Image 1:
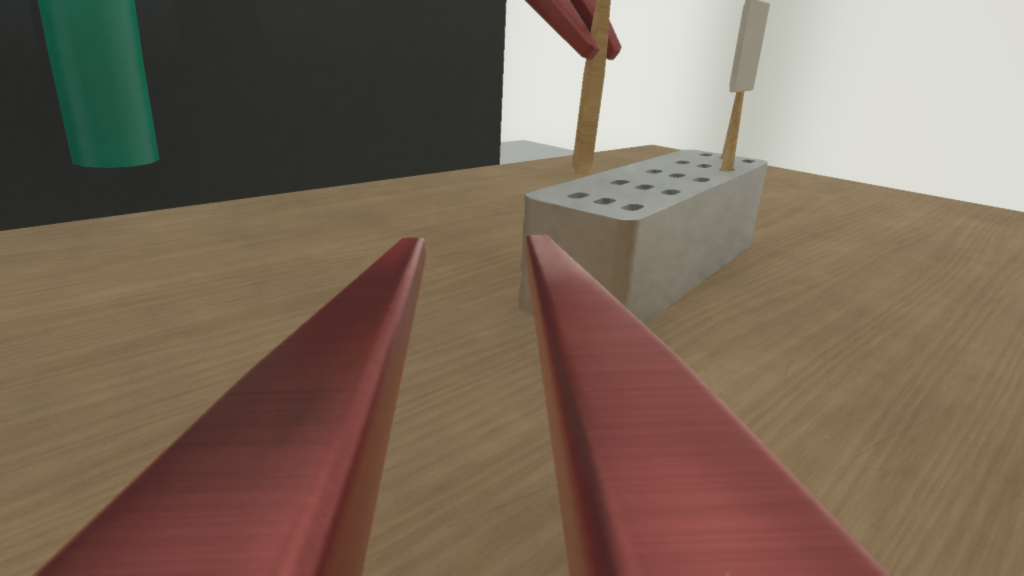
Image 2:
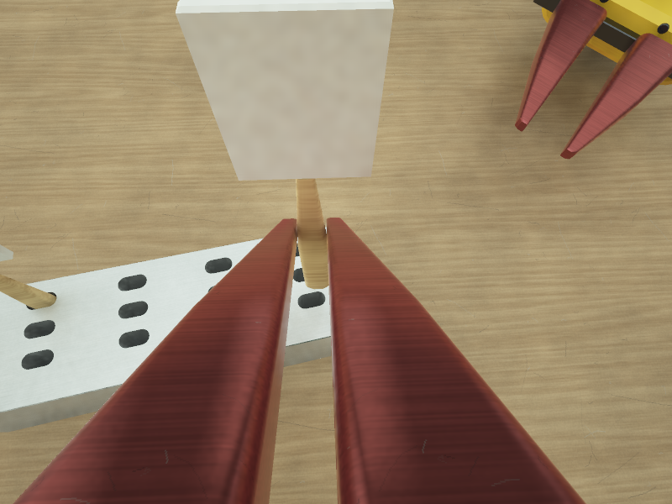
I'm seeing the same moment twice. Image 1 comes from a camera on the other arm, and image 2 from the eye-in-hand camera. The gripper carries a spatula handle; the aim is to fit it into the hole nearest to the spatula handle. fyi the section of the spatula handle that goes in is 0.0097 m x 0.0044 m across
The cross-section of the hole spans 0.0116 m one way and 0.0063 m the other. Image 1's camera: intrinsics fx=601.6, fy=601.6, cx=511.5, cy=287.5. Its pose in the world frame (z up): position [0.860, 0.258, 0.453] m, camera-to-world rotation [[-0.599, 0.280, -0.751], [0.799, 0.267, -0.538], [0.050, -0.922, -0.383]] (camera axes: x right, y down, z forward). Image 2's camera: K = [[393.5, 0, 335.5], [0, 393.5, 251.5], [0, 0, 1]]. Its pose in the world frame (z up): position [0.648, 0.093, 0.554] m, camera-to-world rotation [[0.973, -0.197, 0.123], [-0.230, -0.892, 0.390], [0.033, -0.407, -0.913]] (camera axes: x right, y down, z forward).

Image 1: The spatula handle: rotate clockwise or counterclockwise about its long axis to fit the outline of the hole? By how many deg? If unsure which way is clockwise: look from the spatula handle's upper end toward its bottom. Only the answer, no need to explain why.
Counterclockwise, 11°
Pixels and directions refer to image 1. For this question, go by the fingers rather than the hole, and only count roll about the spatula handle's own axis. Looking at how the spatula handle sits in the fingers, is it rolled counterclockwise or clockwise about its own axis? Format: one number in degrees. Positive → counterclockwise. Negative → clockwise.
0
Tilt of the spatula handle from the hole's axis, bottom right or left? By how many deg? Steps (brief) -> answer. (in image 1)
Bottom at [581, 174]
50 mm back along its center line: [599, 33]
If it were straight, that would be at [594, 33]
The difference has a component of 5.1 px right
At about 2.85 px/mm, that's 5.1 / 2.85 = 1.8 mm
Its upper end leans asin(1.8 / 50) = 2° that way, so its bottom points left
Final answer: Left, 2°
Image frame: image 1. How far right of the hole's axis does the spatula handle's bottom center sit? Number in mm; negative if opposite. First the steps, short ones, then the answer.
Bottom at [581, 174], hole at [578, 195]
Gap along the axis ≈ 9.4 mm
Pushed straight in, it lands at [578, 198]
Its miss has a component of 0.8 px right
Scale that way ≈ 2.55 px/mm
Offset = 0.8 / 2.55 = 0.3 mm
Final answer: 0.3
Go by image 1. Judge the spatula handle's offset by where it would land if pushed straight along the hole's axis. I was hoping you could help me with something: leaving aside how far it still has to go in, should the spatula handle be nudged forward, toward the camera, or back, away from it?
back
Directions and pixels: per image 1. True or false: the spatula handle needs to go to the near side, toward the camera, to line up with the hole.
False
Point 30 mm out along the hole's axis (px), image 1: [585, 117]
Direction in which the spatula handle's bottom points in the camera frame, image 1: [-0.09, 0.92, 0.38]
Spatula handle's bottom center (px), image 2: [318, 285]
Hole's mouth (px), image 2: [311, 300]
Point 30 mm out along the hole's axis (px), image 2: [309, 274]
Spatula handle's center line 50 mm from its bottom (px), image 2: [310, 224]
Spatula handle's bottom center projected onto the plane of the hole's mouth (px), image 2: [318, 293]
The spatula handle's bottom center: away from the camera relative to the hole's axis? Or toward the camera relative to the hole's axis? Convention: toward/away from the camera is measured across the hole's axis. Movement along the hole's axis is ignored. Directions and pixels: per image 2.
Away
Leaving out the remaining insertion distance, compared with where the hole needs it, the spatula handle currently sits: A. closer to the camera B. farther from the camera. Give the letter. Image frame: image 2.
B
